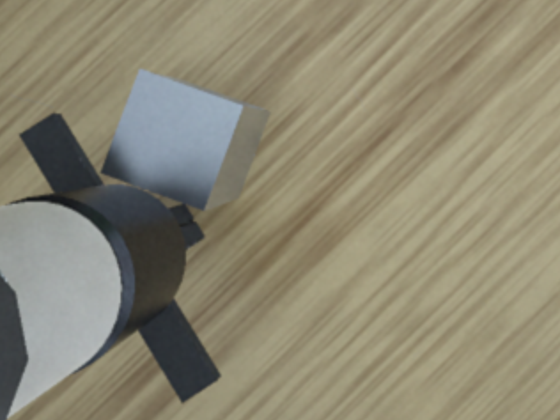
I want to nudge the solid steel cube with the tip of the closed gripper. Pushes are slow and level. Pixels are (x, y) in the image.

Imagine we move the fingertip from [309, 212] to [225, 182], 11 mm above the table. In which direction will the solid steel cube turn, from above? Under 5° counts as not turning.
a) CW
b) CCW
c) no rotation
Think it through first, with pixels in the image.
In the image, it goes mostly left.
The center of mass is at [193, 139]. Projected to the push's height, it's at [204, 139].
The push's line passes below the center of mass.
Pushing left, below the center of mass, turns it clockwise.
Answer: a
